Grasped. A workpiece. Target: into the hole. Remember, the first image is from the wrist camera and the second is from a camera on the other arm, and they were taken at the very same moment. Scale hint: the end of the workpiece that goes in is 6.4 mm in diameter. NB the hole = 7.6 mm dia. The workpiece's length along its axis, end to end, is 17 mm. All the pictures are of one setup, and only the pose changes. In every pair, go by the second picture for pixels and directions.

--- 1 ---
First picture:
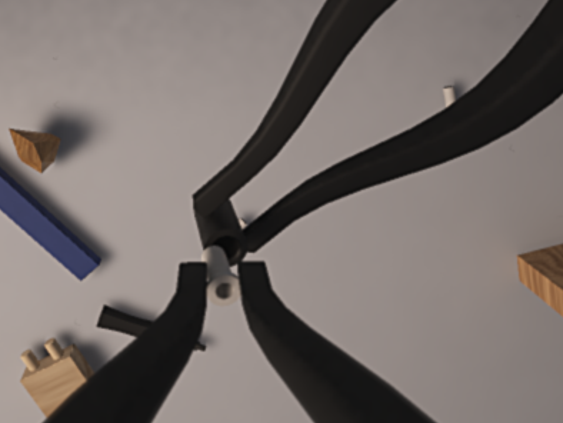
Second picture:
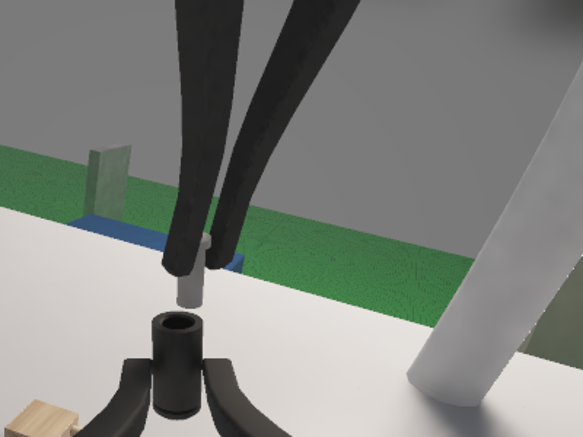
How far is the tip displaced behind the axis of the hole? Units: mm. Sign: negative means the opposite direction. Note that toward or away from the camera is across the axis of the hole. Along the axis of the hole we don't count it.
3.0
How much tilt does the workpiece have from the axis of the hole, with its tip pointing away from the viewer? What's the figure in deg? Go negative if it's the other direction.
2
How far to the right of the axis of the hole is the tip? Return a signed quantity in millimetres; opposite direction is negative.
2.9
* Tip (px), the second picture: (189, 303)
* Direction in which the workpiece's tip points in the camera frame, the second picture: [-0.03, 0.92, 0.39]

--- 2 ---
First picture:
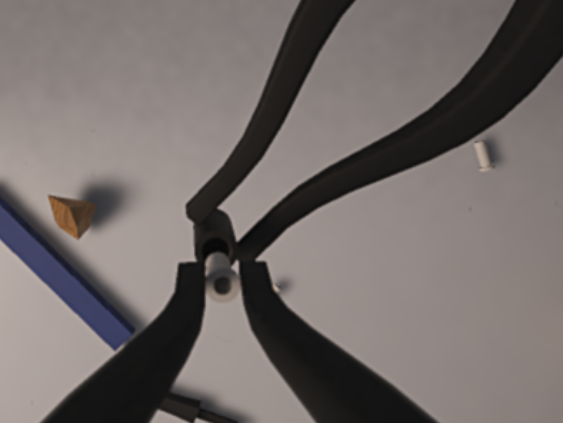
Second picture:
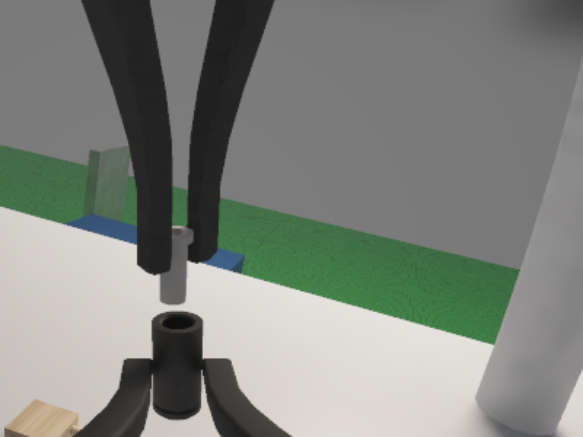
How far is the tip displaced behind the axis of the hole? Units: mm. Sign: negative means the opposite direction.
1.1
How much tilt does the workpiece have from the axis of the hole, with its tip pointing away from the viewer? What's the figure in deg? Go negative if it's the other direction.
3
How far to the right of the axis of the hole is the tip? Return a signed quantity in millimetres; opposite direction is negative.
-1.2
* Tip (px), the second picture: (172, 299)
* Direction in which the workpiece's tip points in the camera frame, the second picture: [-0.02, 0.92, 0.40]

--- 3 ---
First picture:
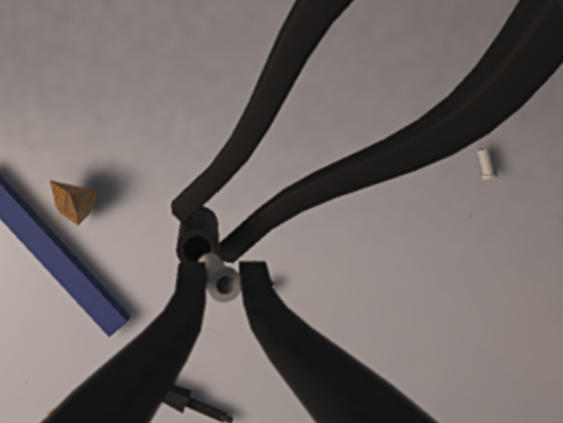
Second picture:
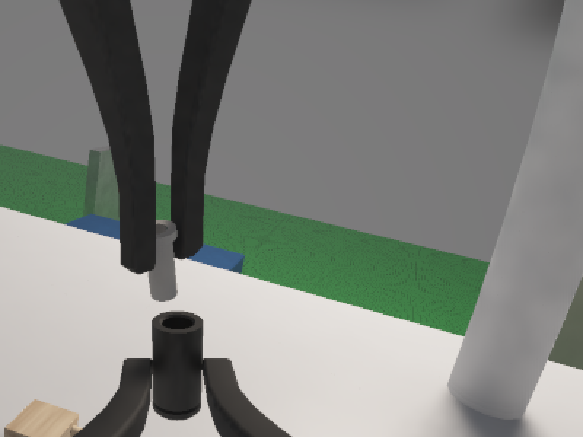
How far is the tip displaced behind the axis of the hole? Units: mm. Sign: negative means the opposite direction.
-1.4
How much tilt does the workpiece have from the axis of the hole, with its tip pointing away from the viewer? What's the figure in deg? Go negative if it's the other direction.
12
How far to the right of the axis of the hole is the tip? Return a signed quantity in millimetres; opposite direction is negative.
-3.2
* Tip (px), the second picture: (164, 293)
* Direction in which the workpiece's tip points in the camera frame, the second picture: [0.09, 0.84, 0.54]

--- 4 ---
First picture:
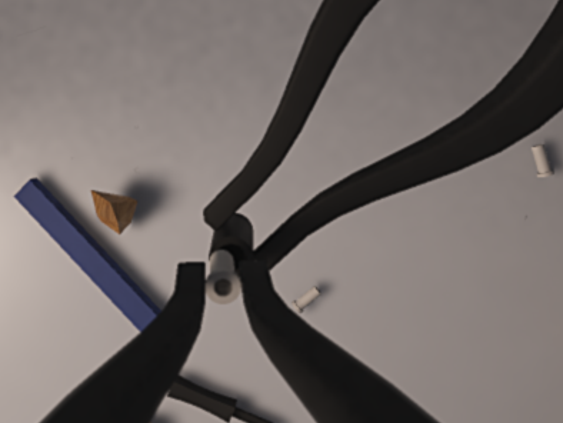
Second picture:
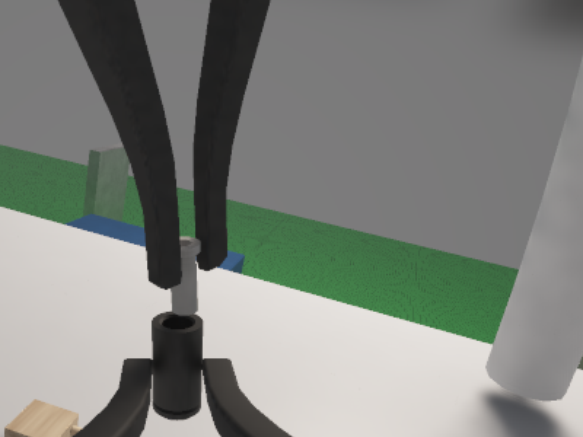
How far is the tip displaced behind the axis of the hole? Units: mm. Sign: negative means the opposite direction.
1.8
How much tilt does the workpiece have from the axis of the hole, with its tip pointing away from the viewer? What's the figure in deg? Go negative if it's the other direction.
3
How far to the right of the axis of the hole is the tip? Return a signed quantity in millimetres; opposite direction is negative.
1.8
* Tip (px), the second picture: (185, 309)
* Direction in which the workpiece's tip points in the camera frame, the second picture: [0.06, 0.92, 0.40]
